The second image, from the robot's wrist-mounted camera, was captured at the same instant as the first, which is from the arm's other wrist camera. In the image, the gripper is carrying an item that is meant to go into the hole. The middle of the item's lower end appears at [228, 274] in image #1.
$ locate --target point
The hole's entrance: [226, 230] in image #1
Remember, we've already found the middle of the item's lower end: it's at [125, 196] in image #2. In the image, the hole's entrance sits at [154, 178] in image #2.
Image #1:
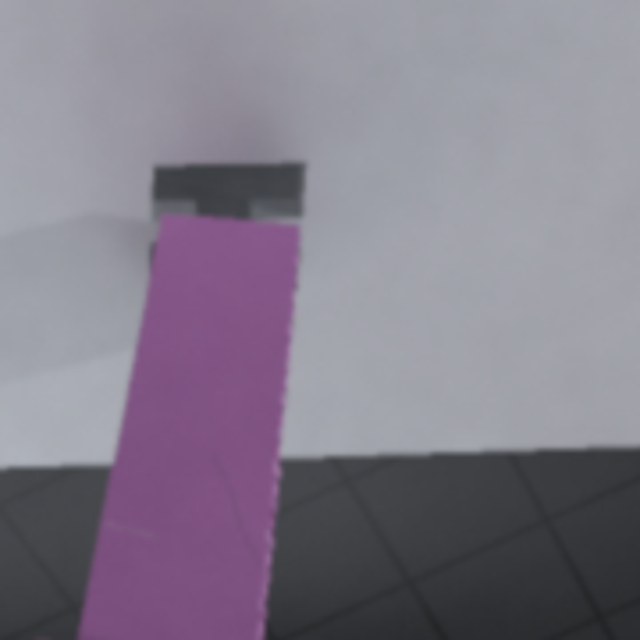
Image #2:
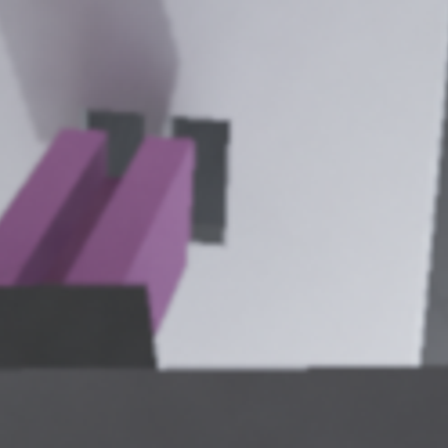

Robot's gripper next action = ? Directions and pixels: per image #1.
Tilt the item's back end 12 deg to the right, pivoting on its tip. Shift the item 0.6 mm to the right and 1.9 mm toward the viewer. Then slide it straight in.

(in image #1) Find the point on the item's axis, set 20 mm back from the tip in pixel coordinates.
[204, 439]

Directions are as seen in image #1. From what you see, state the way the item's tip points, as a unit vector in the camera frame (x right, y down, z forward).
[0.09, -0.61, 0.78]

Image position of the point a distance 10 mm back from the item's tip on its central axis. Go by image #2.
[100, 240]

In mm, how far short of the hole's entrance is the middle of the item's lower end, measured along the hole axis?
3.2 mm

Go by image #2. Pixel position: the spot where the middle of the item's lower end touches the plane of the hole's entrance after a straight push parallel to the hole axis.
[130, 175]

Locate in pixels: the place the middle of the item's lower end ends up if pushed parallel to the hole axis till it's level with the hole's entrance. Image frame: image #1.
[224, 252]
